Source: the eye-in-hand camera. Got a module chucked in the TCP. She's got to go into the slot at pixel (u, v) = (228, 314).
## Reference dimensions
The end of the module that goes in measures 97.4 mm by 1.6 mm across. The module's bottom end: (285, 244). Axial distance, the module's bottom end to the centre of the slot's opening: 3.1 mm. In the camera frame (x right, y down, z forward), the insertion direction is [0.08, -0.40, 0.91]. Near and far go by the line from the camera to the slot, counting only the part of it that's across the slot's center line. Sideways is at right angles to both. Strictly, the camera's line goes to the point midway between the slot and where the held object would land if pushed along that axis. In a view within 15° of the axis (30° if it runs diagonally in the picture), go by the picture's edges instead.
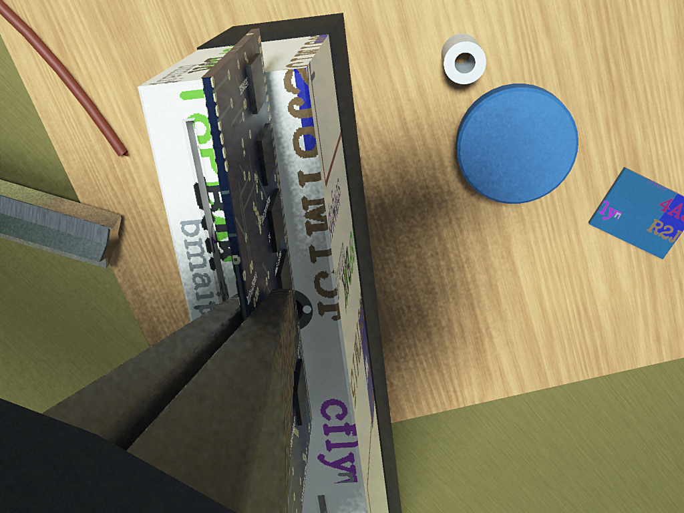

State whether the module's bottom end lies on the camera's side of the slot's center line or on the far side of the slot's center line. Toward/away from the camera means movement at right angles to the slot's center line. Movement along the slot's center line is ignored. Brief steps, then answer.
Leading end at (285, 244), slot at (228, 314)
Gap along the axis ≈ 3.1 mm
Pushed straight in, it lands at (287, 239)
Its miss has a component of 91.8 px towards the camera
Scale that way ≈ 3.68 px/mm
Offset = 91.8 / 3.68 = 24.9 mm
So: camera's side
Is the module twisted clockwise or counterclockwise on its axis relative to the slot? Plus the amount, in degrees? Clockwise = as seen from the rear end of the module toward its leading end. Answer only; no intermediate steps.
clockwise, 2 deg
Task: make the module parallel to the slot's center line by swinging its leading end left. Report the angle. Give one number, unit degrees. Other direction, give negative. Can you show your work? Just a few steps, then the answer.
Leading end at (285, 244)
20 mm back along its center line: (276, 282)
If it were straight, that would be at (271, 281)
The difference has a component of 4.1 px right
At about 4.8 px/mm, that's 4.1 / 4.8 = 0.9 mm
Its rear end leans asin(0.9 / 20) = 3° that way, so its leading end points left
So: -3
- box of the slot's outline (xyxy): [186, 130, 262, 466]
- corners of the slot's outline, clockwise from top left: (186, 131), (194, 130), (262, 466), (255, 466)
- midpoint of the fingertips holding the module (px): (269, 308)
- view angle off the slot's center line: 30 deg
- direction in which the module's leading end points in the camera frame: [0.03, -0.41, 0.91]
